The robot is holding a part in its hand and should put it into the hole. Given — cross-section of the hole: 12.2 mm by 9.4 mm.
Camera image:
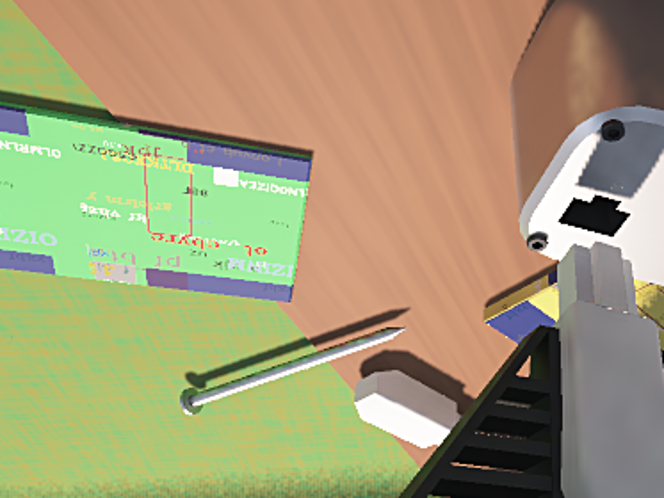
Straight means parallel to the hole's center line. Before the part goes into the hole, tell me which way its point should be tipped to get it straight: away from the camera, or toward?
Toward
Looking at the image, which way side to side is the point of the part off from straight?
Right
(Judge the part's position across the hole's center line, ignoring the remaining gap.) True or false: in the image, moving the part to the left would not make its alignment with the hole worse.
False
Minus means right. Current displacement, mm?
1.3 mm
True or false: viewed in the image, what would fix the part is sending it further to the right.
True
